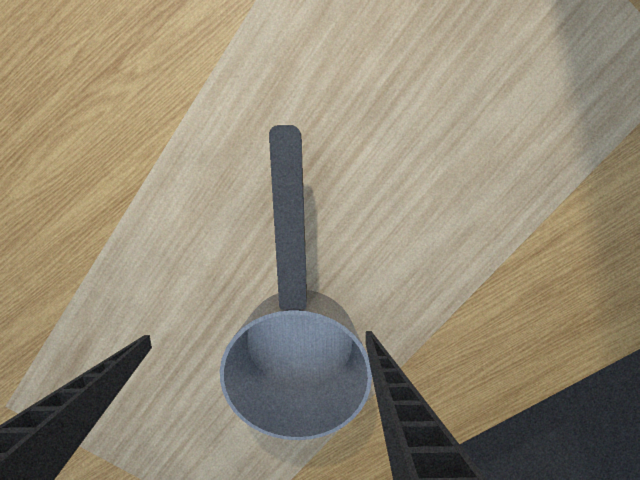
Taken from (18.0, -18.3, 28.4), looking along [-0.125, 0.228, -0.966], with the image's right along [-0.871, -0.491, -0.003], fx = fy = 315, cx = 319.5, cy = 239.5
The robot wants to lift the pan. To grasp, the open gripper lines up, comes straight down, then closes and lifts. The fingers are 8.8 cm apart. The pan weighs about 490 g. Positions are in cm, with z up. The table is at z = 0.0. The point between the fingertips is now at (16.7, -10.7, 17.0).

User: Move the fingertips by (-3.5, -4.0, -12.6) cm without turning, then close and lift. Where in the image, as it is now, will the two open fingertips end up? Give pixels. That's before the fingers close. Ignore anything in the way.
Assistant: (295, 229) and (408, 227)

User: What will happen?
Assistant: A finger hits the pan on the way in.

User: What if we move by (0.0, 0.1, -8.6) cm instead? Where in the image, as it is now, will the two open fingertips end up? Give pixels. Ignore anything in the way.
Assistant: (216, 269) and (347, 267)

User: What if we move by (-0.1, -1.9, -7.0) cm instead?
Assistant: (222, 252) and (367, 249)

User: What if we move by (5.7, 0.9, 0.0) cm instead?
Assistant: (6, 296) and (229, 292)

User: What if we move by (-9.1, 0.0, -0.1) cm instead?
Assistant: (341, 427) and (538, 424)

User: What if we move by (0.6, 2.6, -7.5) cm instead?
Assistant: (187, 302) and (321, 299)

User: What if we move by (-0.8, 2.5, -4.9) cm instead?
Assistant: (191, 332) and (342, 329)
